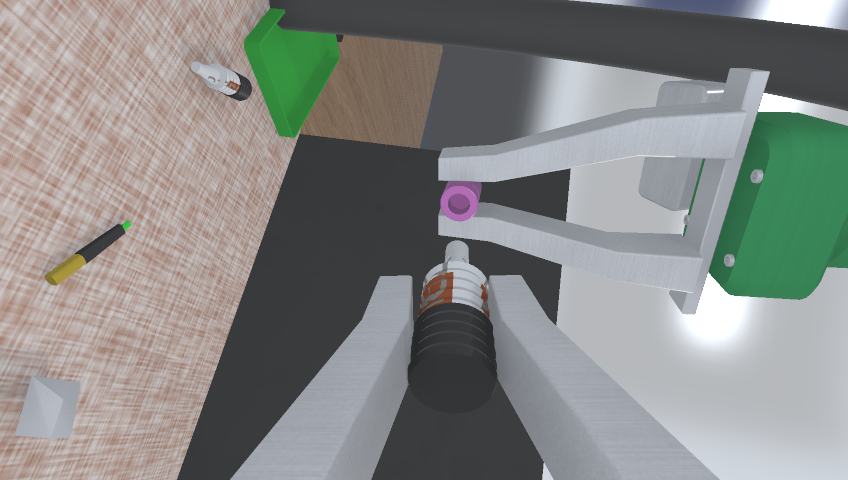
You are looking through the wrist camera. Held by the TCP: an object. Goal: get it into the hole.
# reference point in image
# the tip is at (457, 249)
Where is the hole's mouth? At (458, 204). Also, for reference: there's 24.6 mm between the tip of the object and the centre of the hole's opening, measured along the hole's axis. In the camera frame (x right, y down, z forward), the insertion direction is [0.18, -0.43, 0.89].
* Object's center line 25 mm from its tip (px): (455, 289)
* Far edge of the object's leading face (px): (454, 258)
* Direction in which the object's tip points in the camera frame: [0.09, -0.50, 0.86]
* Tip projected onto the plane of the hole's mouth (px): (463, 223)
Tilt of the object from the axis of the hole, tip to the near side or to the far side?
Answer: Near side
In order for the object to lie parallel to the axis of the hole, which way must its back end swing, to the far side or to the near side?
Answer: Near side
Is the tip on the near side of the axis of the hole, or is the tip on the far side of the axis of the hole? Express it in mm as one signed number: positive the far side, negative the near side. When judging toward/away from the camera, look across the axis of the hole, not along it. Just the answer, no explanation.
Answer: 8.0
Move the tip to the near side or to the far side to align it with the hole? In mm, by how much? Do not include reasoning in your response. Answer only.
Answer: Near side, 8.0 mm
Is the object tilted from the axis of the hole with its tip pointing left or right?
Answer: Left
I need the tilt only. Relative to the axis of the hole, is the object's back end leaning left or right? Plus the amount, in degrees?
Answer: Right, 6°
